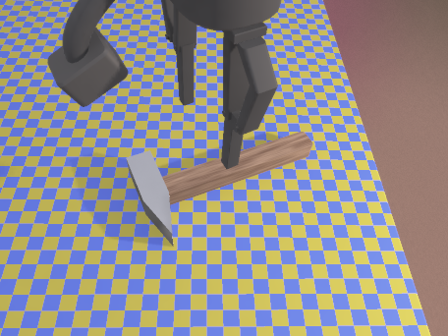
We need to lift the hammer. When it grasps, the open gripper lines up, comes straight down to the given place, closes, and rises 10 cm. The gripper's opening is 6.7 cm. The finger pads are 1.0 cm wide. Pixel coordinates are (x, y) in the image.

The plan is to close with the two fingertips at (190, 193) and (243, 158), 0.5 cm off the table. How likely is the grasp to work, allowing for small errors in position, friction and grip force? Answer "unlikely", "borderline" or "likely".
unlikely
